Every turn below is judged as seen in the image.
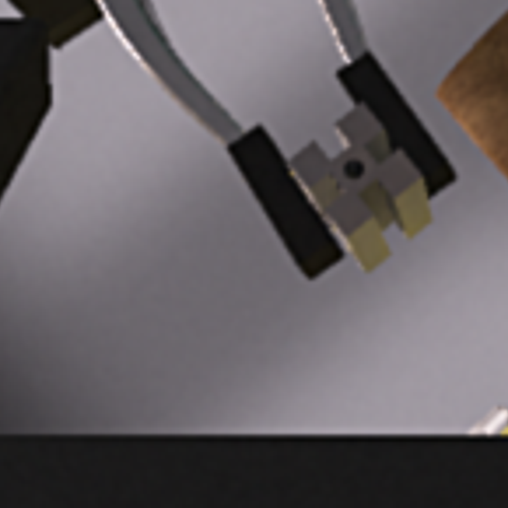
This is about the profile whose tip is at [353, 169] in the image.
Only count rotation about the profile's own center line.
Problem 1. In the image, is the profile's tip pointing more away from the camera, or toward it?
toward

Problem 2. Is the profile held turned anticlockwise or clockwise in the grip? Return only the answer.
anticlockwise

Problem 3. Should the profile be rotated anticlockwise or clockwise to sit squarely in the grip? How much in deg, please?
clockwise, 5°
